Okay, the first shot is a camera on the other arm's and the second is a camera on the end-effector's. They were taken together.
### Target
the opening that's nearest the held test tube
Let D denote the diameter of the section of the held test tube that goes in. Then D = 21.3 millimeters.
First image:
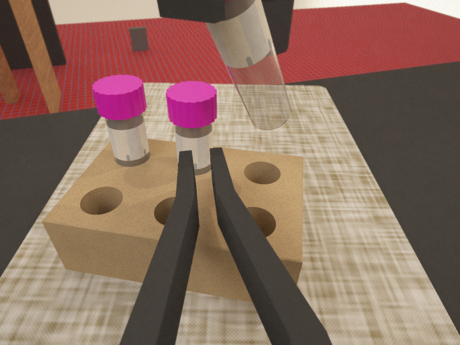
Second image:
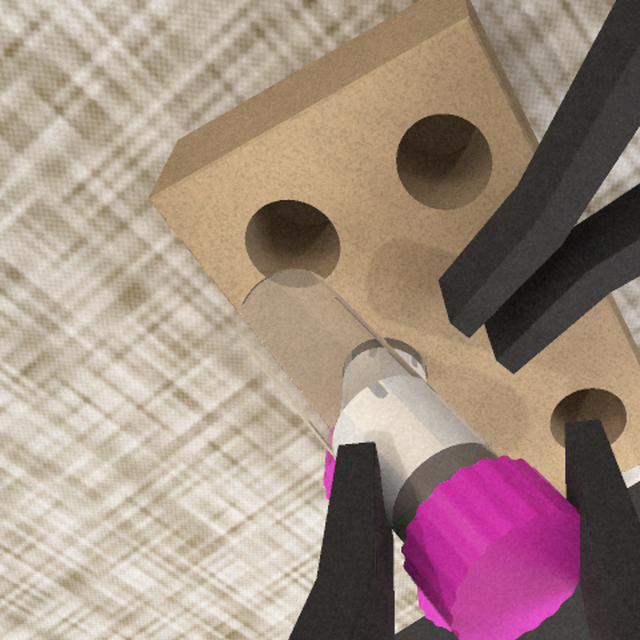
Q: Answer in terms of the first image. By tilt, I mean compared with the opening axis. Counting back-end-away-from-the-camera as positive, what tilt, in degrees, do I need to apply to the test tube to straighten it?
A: 23 degrees
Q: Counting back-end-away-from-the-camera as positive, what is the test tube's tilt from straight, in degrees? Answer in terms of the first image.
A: -23 degrees
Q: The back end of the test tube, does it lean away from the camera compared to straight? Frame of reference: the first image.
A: No
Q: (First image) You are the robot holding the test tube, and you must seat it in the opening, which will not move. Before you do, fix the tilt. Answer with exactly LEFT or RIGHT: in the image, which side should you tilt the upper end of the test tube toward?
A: RIGHT
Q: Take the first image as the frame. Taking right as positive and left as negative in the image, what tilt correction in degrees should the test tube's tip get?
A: -18°
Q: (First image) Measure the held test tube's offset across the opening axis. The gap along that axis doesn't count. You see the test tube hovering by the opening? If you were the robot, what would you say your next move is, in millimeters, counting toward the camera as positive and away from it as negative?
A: -3.3 mm
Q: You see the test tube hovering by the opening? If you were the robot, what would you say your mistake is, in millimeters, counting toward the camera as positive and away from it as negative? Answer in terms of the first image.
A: +3.3 mm
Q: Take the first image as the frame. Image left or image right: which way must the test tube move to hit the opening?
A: Image left
